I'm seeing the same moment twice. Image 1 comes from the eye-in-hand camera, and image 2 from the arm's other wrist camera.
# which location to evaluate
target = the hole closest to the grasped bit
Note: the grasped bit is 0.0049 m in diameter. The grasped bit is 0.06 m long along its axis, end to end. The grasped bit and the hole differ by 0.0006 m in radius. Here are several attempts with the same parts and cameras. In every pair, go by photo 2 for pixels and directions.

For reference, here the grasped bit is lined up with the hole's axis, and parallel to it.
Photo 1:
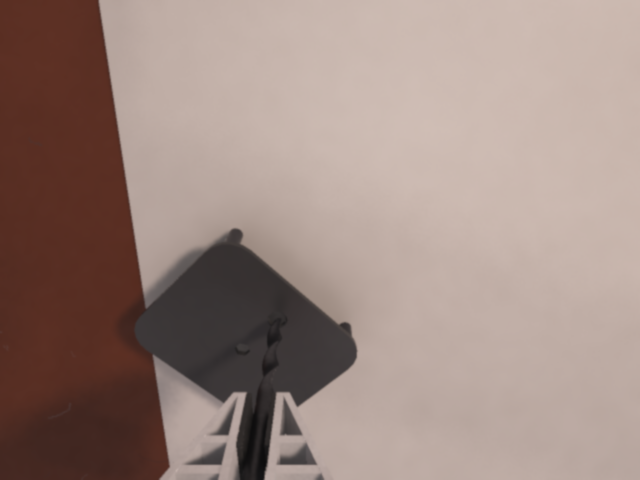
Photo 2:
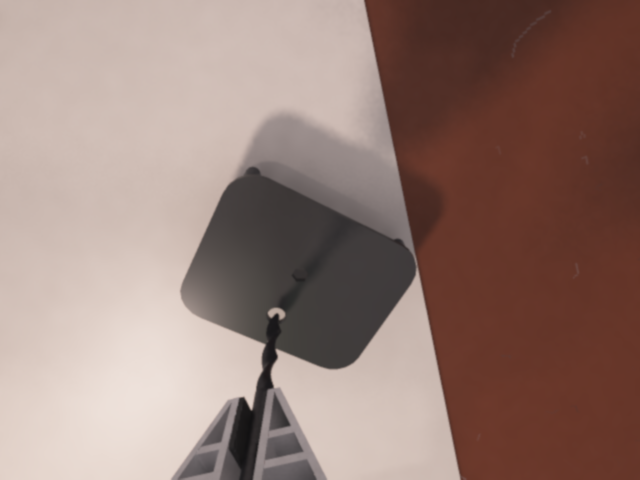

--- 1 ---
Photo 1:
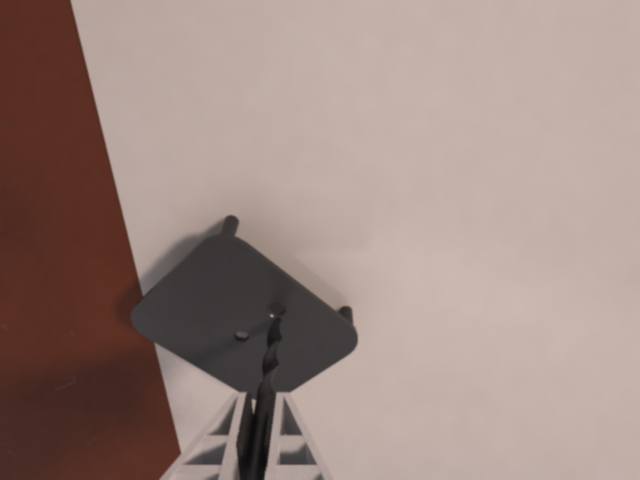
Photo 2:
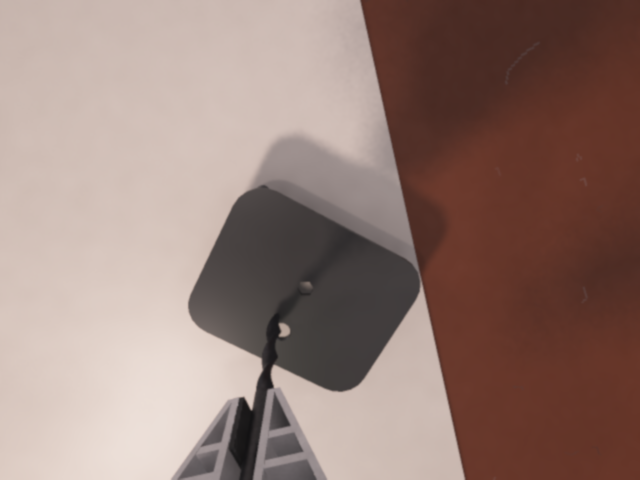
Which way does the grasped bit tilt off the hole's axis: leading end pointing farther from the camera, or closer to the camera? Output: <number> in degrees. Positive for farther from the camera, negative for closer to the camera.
-8

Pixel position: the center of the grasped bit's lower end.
x=275, y=318

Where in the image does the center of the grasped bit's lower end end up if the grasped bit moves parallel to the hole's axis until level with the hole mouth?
x=276, y=318
